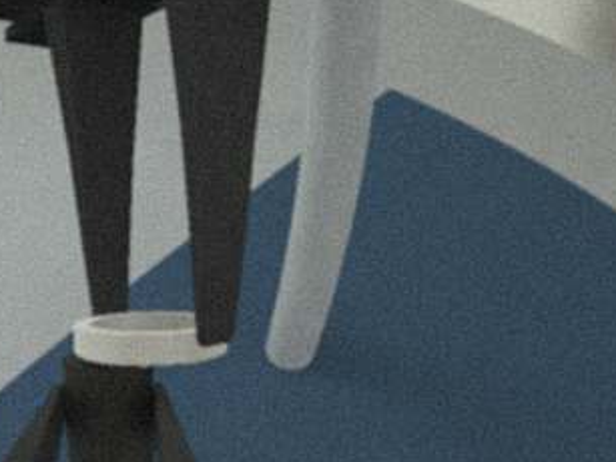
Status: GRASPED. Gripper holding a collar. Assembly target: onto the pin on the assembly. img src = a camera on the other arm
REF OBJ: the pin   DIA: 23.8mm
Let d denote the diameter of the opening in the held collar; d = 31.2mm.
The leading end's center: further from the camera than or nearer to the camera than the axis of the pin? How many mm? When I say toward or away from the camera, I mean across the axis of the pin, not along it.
Hard to tell from this view: probably between 6.0 mm nearer and 5.0 mm further. A closer look or another angle would help.
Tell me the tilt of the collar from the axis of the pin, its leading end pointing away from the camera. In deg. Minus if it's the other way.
0
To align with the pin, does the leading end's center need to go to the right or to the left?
Left
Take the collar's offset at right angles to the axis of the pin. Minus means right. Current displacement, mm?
-11.3 mm
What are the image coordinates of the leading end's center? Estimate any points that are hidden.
(150, 349)
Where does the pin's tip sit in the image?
(107, 356)
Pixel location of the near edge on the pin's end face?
(106, 367)
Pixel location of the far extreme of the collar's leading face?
(148, 336)
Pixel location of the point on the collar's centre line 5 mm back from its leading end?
(150, 330)
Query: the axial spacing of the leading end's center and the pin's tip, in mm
1.6
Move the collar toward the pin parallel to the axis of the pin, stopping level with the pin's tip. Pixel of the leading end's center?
(151, 355)
